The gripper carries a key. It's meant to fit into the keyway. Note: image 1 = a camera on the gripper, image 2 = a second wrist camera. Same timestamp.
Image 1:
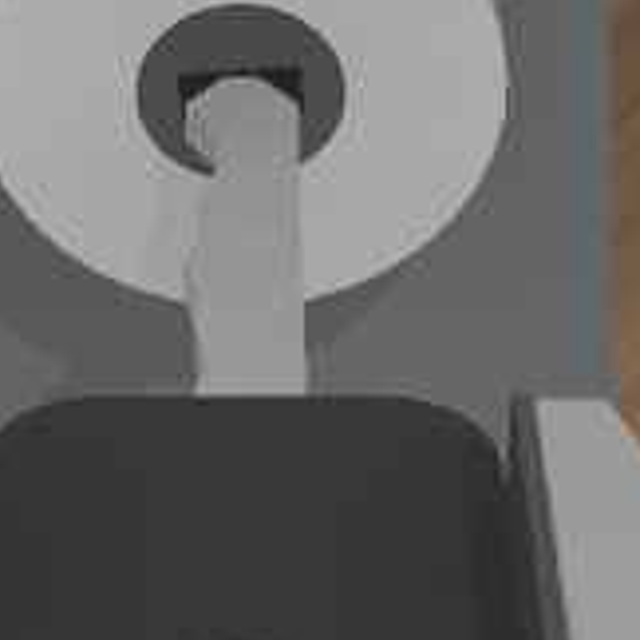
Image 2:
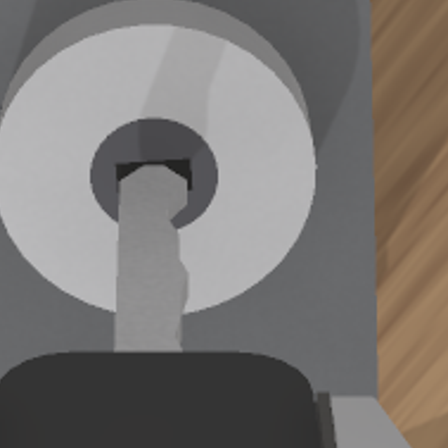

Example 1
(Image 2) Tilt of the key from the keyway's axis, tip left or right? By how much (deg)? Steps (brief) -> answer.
Tip at (154, 177)
30 mm back along its center line: (154, 354)
If it were straight, that would be at (152, 339)
The difference has a component of 1.4 px right
At about 11.98 px/mm, that's 1.4 / 11.98 = 0.1 mm
Its tail end leans asin(0.1 / 30) = 0° that way
Final answer: 0°
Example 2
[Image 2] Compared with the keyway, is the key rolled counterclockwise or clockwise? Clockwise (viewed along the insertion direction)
Clockwise
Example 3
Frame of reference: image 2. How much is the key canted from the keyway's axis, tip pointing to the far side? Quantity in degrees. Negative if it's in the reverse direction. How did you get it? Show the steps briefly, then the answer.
Tip at (154, 177)
30 mm back along its center line: (154, 354)
If it were straight, that would be at (152, 339)
The difference has a component of 15.7 px to the far side
At about 10.25 px/mm, that's 15.7 / 10.25 = 1.5 mm
Its tail end leans asin(1.5 / 30) = 3° that way, so its tip points to the near side
Final answer: -3
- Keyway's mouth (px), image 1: (240, 93)
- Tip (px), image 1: (240, 96)
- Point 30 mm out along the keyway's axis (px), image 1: (242, 419)
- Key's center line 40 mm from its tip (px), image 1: (240, 523)
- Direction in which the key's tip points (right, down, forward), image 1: [0.00, -0.51, 0.86]
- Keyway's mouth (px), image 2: (154, 176)
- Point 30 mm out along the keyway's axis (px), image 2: (152, 338)
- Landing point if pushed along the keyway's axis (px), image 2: (154, 176)
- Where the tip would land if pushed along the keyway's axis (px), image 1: (240, 94)
